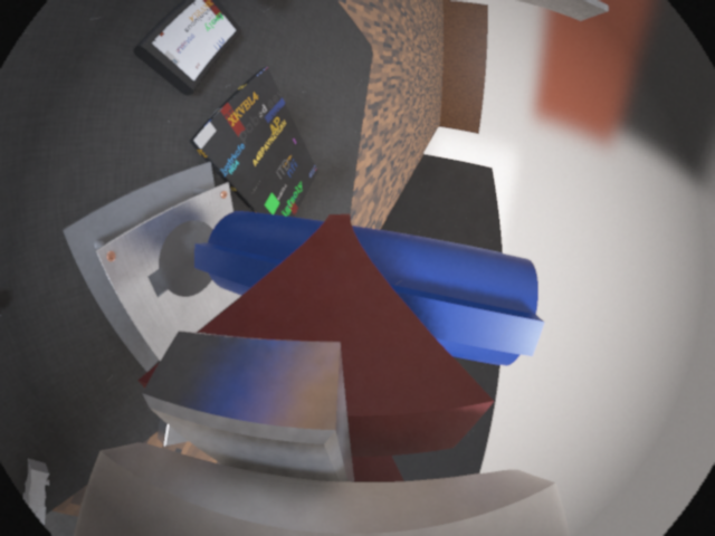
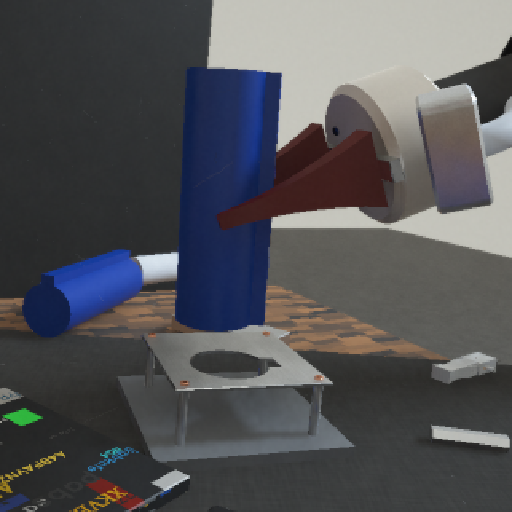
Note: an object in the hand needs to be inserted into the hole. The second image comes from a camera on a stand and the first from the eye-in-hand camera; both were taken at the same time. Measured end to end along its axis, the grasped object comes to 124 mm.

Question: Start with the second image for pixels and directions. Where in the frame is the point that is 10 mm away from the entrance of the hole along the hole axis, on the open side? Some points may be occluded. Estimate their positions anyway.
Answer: (230, 345)
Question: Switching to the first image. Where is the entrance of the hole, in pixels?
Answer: (191, 259)
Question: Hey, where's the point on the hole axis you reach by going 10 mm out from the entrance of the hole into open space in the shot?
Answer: (201, 263)
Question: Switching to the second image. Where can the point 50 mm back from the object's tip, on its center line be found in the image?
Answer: (218, 222)
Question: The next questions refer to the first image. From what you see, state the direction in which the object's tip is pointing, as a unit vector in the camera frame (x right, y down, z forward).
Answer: [-0.94, -0.19, 0.29]
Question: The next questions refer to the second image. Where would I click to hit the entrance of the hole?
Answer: (229, 363)
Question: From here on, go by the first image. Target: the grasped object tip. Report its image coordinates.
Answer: (236, 251)
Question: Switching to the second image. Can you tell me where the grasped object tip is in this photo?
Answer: (213, 318)
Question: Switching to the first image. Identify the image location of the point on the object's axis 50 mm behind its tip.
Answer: (325, 271)
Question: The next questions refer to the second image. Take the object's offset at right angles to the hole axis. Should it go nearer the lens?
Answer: No
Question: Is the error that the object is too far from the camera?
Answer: No
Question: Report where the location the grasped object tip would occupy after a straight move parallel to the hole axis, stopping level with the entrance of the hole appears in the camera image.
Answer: (209, 367)
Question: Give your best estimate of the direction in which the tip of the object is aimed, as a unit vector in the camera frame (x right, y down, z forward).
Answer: [-0.06, 0.98, 0.18]
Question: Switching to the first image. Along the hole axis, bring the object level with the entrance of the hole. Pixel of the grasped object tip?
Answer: (206, 241)
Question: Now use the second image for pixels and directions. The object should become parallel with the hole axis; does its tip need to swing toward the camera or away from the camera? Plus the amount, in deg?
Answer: Toward, 2 degrees
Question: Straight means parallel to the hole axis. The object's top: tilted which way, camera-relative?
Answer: Toward the camera.
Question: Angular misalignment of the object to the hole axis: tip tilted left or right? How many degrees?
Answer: Right, 2 degrees
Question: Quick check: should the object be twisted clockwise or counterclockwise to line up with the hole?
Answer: counterclockwise
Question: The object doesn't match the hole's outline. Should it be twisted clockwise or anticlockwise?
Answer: anticlockwise
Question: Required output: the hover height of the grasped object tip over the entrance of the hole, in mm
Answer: 26.4 mm
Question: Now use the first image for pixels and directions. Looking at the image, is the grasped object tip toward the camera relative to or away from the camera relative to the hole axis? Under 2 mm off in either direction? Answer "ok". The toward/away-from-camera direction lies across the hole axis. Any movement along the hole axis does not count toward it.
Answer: Away
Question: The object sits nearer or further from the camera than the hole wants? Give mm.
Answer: Further, 5.7 mm.
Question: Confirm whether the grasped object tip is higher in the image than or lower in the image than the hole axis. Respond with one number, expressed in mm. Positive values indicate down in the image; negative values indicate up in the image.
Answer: -12.1
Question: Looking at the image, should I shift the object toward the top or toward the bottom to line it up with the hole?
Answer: Shift it toward the bottom of the image.
